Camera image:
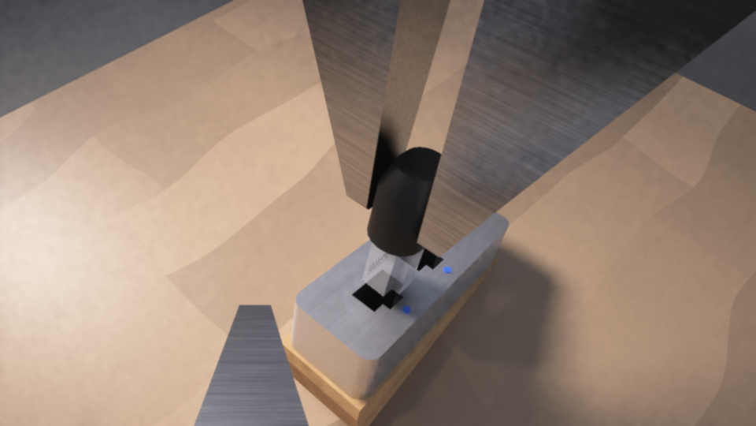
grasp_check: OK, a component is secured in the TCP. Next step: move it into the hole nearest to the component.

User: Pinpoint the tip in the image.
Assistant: (387, 276)
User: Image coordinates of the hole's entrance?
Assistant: (378, 289)
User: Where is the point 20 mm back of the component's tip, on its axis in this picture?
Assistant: (406, 215)
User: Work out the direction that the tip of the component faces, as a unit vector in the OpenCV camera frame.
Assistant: [-0.21, 0.73, 0.66]
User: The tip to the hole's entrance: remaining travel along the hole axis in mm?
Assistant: 3.2 mm
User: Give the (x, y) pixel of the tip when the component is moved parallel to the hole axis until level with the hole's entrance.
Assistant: (384, 284)
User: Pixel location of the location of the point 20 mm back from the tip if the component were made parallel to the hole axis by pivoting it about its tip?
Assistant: (404, 214)
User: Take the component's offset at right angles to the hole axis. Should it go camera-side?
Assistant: Yes.
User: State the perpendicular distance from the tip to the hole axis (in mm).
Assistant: 2.4
